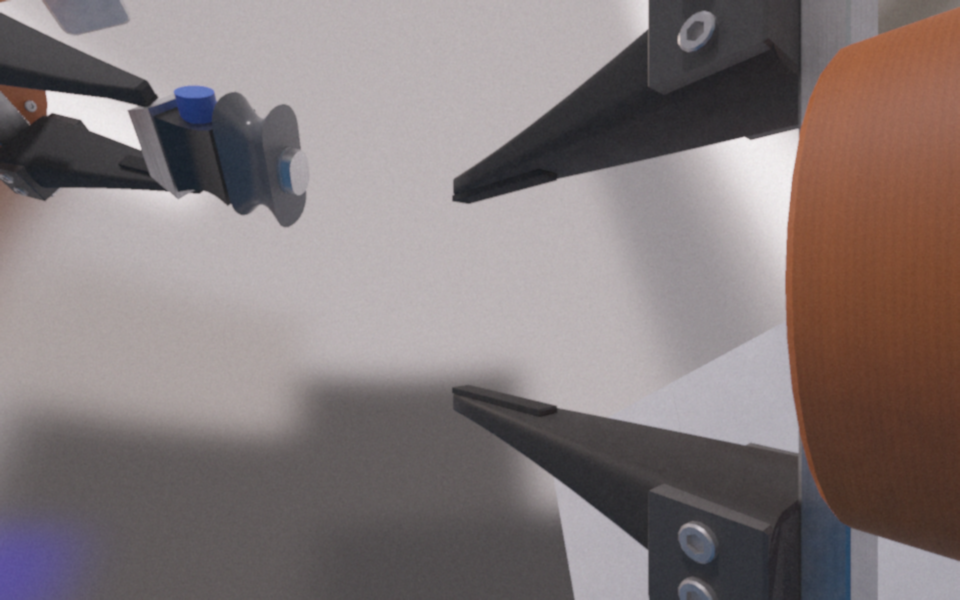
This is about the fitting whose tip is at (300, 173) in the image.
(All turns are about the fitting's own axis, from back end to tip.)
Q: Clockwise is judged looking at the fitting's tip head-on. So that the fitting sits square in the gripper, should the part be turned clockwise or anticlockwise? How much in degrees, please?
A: Anticlockwise, 16.8°
